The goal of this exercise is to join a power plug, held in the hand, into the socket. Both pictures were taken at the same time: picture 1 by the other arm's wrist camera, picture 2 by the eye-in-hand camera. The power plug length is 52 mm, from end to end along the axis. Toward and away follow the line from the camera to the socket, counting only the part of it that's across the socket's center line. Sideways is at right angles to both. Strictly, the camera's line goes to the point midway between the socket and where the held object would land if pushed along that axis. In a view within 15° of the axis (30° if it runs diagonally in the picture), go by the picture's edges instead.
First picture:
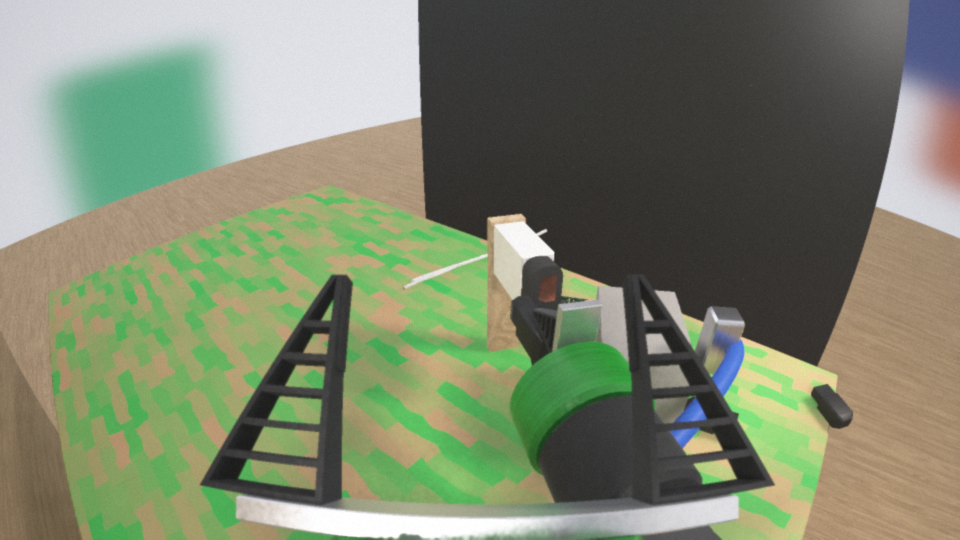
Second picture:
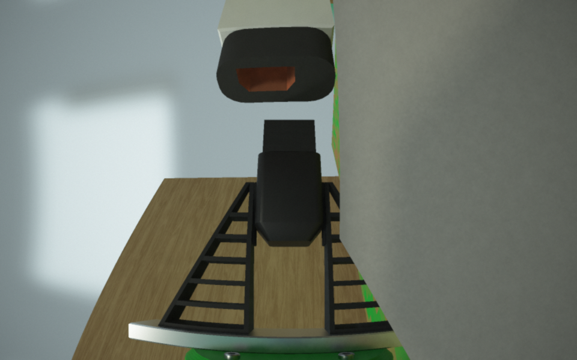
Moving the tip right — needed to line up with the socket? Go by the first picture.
Yes
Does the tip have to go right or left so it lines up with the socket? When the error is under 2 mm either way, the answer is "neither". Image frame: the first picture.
Right
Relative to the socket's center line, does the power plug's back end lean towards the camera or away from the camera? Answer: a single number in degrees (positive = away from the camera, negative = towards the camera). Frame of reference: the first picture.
0.0
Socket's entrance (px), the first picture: (547, 289)
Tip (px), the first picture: (518, 308)
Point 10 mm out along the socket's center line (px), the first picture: (553, 296)
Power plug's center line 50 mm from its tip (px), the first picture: (546, 348)
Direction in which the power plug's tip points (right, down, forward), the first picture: [-0.30, -0.45, 0.84]
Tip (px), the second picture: (289, 127)
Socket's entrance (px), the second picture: (266, 79)
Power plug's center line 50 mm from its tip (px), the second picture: (289, 239)
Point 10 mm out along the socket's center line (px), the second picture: (265, 99)
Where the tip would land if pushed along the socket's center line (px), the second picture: (289, 117)
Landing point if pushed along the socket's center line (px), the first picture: (515, 304)
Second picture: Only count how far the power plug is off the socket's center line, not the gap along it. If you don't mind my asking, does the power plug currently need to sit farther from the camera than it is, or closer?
closer
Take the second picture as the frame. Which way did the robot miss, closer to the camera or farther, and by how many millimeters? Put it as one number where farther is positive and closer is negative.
+24 mm
